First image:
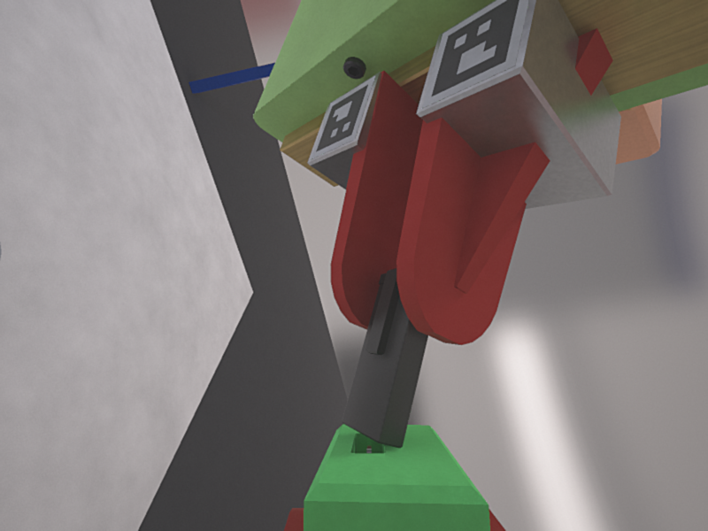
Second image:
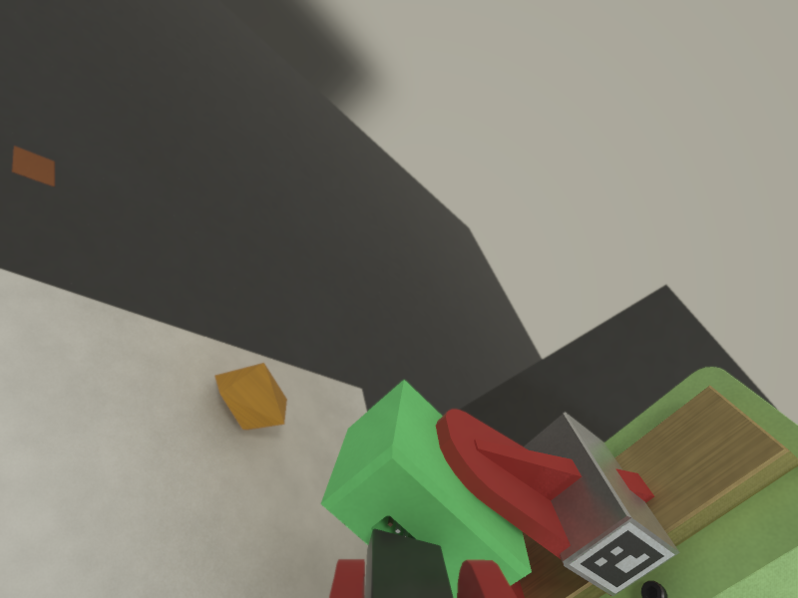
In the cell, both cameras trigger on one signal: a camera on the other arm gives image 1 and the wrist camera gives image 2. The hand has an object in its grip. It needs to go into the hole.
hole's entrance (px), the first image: (368, 442)
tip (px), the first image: (369, 435)
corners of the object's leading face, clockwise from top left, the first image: (340, 422), (362, 428), (403, 449), (377, 443)
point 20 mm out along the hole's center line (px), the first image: (367, 315)
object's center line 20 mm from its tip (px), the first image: (400, 315)
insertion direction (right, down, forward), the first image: [0.00, 0.98, -0.19]
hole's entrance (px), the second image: (404, 544)
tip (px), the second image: (404, 548)
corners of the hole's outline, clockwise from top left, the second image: (369, 528), (388, 514), (439, 559), (420, 573)
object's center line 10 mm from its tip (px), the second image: (407, 583)
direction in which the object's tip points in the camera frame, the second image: [-0.04, -0.02, 1.00]
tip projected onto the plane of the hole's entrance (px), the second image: (404, 543)
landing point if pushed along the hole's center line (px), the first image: (369, 442)
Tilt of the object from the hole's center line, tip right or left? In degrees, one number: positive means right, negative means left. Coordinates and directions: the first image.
-16.1
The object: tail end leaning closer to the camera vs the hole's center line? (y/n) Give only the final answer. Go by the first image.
no
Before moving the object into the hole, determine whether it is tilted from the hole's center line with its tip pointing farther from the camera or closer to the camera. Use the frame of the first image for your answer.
closer
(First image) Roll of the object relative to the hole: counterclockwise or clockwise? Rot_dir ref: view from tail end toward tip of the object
counterclockwise
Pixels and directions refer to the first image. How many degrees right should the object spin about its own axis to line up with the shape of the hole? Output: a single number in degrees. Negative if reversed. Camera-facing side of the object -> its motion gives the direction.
-29.5
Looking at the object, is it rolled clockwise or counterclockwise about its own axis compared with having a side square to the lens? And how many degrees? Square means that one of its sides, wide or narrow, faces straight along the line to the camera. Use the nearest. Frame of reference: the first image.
counterclockwise, 31.1°
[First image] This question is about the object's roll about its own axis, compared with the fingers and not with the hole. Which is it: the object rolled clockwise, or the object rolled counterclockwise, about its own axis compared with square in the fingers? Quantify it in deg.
clockwise, 14.2°
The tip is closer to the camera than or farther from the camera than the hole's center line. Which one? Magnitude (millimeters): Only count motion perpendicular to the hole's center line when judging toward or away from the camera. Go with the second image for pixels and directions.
closer, 0.2 mm
